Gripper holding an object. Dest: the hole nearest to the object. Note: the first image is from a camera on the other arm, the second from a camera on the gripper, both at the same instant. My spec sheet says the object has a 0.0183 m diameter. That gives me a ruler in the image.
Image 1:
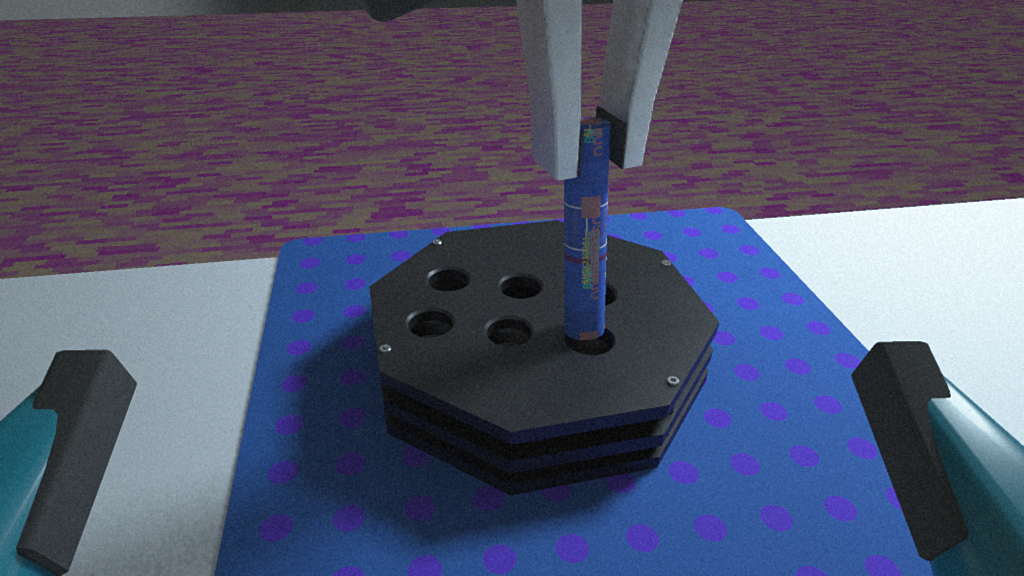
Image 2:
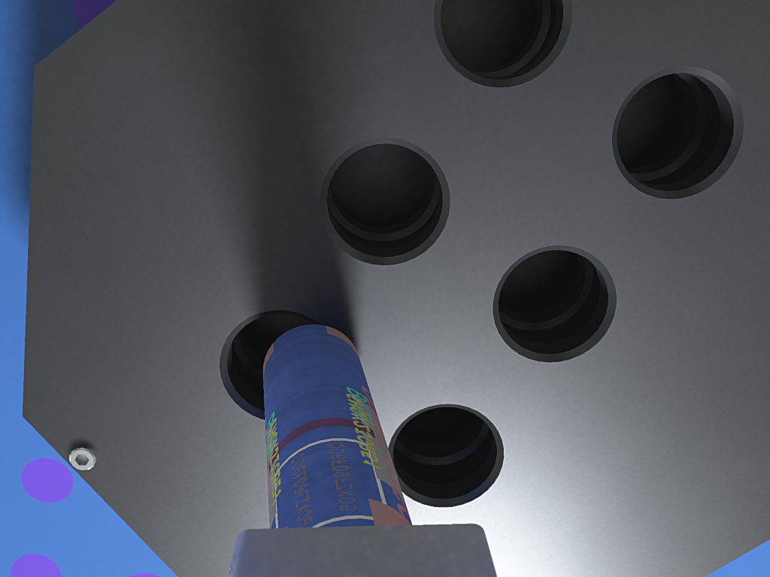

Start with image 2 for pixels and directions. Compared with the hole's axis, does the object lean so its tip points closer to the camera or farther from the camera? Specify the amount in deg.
Farther, 1°

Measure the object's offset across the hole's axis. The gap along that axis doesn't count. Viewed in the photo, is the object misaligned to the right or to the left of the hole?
Right

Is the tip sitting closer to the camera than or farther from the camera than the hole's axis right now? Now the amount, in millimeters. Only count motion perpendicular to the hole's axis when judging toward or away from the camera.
Closer, 1 mm

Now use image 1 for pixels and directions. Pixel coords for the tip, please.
(584, 329)

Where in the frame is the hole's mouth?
(590, 338)

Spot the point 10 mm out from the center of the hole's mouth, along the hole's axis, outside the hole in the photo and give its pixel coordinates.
(591, 321)

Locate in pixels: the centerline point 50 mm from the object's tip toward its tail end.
(585, 228)

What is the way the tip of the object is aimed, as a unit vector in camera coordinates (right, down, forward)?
[0.04, 0.89, 0.46]

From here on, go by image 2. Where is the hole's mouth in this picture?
(281, 367)

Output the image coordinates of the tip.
(312, 369)

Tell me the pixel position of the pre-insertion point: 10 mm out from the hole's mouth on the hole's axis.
(276, 390)

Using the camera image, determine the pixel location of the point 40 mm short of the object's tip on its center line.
(332, 482)

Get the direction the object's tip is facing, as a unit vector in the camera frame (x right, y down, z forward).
[-0.15, -0.31, 0.94]

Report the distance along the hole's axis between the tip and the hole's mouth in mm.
1 mm

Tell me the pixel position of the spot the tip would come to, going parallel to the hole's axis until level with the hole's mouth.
(312, 367)

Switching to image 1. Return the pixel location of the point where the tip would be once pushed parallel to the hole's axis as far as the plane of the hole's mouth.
(583, 331)

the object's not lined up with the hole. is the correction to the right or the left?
to the right

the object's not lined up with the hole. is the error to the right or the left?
to the left
